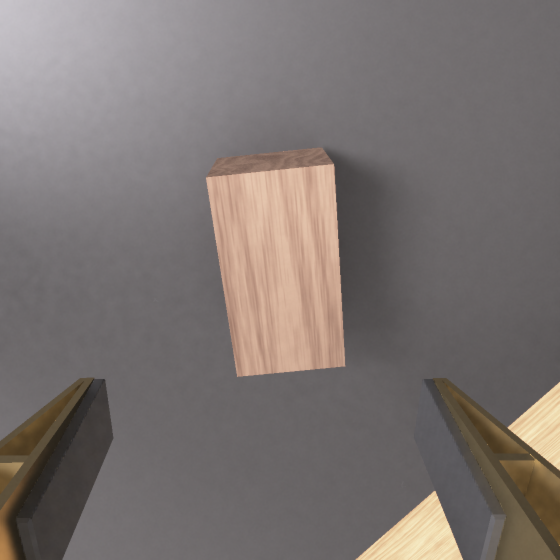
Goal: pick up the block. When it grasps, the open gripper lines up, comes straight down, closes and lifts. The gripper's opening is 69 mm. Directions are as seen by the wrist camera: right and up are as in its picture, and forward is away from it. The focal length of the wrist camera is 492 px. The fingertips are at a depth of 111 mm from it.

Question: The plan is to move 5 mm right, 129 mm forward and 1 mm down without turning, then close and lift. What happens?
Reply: It's held firmly, and lifts cleanly.

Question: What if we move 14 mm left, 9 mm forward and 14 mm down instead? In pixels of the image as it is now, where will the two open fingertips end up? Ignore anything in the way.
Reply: (66, 458) and (351, 457)

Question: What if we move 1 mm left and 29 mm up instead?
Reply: (105, 279) and (413, 281)

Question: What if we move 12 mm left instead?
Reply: (56, 410) and (364, 410)

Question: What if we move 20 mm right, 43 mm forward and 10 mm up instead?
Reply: (221, 340) and (441, 340)

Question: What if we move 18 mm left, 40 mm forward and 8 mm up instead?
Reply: (94, 348) and (322, 349)

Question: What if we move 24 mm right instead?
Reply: (216, 408) and (521, 407)
